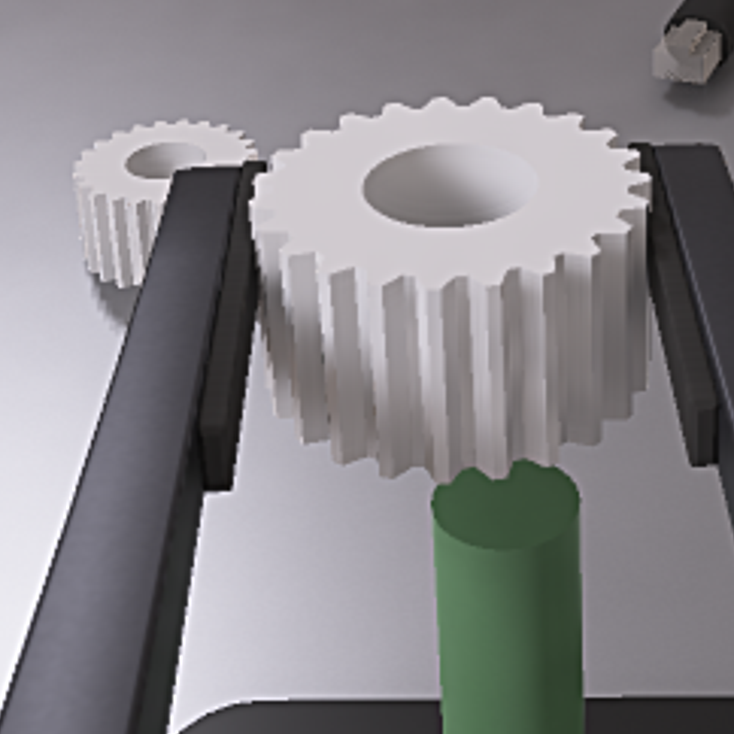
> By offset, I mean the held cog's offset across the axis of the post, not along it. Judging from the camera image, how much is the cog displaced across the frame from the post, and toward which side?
3.8 mm toward the left
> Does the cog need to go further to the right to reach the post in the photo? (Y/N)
Y
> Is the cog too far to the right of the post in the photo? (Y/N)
N
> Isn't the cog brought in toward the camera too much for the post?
No
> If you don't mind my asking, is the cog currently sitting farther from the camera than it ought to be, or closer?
farther
